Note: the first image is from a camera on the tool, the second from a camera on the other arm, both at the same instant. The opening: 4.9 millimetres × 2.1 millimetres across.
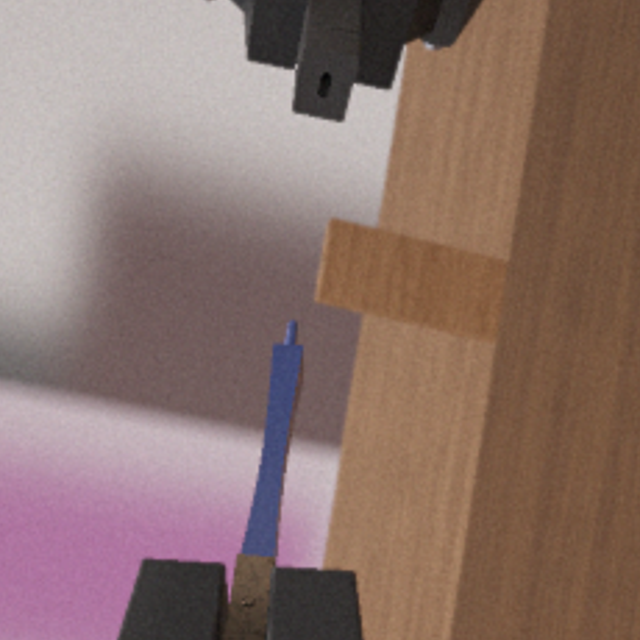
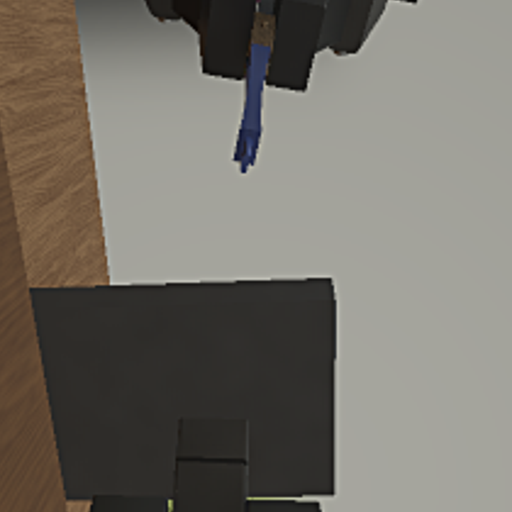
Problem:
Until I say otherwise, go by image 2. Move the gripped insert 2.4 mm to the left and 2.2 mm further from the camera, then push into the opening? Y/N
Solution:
No. Swing the gripped insert's rear end 3° to the left and 4° nearer to the camera, pivoting on its leading end. Roll it 11° clockwise, as seen from its rear end. Then make that move, and slide it straight in.
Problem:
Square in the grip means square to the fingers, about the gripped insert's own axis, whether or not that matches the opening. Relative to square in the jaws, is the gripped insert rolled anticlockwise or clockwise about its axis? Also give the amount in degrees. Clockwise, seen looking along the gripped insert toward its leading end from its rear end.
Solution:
Unclear from this view: somewhere between 5° clockwise and 24° anticlockwise. I'd look again from closer, or from another side.
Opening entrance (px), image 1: (324, 85)
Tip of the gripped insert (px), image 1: (293, 329)
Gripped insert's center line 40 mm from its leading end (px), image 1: (258, 570)
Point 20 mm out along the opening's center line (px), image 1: (320, 153)
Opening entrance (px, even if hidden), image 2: (215, 444)
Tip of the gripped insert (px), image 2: (244, 163)
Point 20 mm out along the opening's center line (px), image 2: (221, 346)
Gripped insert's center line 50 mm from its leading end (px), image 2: (260, 41)
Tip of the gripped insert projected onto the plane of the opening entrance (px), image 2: (231, 436)
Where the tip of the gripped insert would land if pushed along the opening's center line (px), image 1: (313, 71)
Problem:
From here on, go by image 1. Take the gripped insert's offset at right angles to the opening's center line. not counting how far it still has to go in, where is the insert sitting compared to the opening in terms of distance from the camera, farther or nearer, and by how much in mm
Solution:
nearer, 2.4 mm
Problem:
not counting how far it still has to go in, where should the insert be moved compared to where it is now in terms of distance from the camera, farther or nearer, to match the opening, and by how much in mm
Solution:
farther, 2.4 mm
